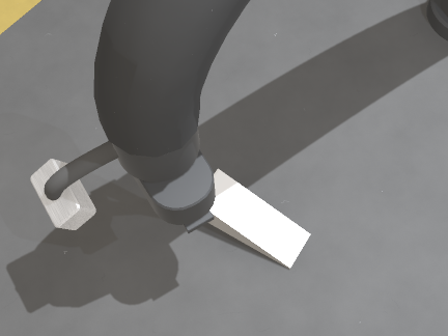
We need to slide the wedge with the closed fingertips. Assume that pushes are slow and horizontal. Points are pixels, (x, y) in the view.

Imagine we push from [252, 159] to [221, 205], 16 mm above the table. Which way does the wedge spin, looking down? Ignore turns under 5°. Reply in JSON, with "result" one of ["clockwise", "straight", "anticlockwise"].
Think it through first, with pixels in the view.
In the view, it goes mostly down.
The center of mass is at [240, 213].
The push's line passes left of the center of mass.
Pushing down, left of the center of mass, turns it counterclockwise.
Answer: {"result": "anticlockwise"}
